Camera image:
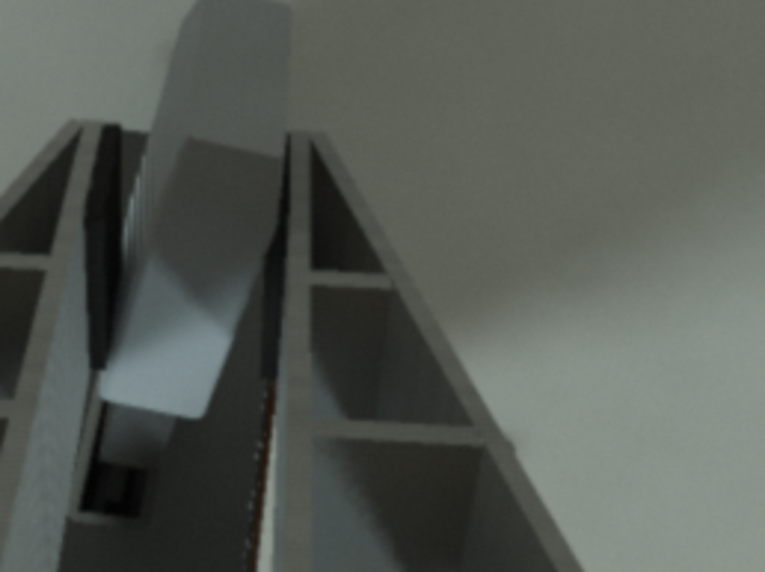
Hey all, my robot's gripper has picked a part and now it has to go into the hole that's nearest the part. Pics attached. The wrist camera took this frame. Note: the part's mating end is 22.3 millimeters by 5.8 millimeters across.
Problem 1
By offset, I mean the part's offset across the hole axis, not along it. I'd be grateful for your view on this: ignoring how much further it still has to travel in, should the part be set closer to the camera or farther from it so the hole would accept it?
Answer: closer

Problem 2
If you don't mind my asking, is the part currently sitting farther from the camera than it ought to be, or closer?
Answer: farther

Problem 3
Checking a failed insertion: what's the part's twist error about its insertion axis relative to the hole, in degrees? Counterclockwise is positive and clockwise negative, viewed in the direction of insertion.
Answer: 3°

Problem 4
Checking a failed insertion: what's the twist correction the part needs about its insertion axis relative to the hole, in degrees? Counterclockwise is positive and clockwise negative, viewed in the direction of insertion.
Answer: -3°

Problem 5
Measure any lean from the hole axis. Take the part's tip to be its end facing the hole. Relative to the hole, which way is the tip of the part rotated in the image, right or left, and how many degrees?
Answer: Left, 11 degrees

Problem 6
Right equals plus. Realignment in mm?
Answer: -1.3 mm

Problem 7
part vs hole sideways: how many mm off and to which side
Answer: 1.3 mm, right

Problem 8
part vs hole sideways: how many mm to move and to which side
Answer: 1.3 mm, left

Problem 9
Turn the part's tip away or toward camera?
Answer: toward

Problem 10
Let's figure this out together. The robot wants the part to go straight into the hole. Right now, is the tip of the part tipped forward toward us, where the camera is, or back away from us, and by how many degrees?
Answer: Back away from us, 2 degrees.

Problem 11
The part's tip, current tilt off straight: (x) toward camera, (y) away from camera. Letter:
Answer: y
